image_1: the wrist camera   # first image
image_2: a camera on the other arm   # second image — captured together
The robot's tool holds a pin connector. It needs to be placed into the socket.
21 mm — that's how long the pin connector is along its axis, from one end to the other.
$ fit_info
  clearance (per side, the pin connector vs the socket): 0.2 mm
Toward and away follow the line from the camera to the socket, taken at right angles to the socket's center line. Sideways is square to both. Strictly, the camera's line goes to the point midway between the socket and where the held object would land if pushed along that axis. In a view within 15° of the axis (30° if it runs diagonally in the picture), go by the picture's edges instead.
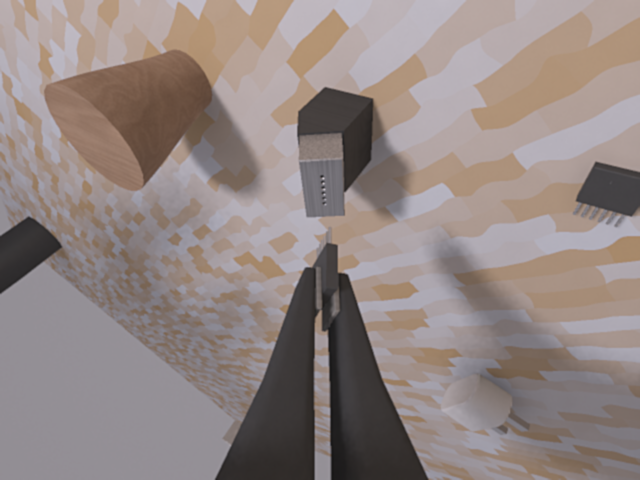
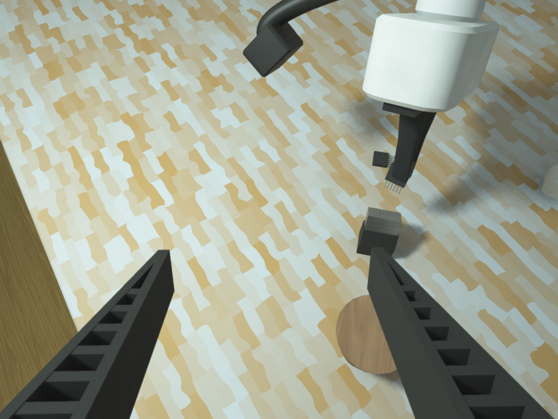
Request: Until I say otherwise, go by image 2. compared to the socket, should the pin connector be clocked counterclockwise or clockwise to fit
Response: counterclockwise

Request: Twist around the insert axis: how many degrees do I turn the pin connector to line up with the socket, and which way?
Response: 21°, counterclockwise

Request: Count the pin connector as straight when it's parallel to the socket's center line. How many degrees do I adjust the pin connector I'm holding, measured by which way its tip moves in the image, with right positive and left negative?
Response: 8°

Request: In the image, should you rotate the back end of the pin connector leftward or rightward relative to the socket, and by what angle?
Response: Leftward, 8°

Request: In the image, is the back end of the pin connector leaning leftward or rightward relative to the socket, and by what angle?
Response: Rightward, 8°
